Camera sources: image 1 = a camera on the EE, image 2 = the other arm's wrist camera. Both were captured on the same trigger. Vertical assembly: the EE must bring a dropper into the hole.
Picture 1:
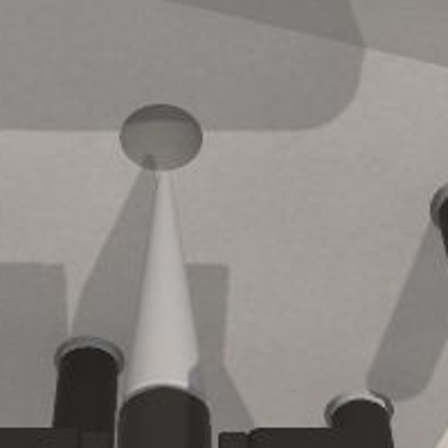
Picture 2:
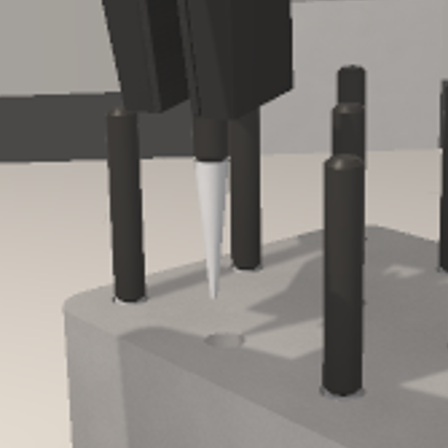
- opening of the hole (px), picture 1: (161,138)
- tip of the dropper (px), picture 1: (164,177)
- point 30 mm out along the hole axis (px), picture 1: (154,366)
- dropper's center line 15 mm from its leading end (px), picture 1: (164,297)
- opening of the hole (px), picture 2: (225,340)
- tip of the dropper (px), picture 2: (214,297)
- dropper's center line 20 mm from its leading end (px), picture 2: (212,194)
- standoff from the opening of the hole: 9.4 mm
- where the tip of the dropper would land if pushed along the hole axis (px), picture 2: (215,343)
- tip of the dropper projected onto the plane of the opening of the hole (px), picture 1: (165,116)
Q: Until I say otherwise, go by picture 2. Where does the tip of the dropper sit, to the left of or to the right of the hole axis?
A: left
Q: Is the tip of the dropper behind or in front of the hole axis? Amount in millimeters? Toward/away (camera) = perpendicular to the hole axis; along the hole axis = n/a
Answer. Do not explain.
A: 1.8 mm in front
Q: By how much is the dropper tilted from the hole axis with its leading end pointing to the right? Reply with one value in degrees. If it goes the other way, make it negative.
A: 0
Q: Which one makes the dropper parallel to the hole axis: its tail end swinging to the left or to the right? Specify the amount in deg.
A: 0°
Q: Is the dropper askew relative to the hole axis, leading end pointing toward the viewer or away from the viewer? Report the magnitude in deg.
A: 2° toward
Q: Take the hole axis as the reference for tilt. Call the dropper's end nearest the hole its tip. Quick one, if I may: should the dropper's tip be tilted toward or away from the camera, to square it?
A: Away
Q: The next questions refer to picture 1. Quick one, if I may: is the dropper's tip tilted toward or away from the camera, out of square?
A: Toward
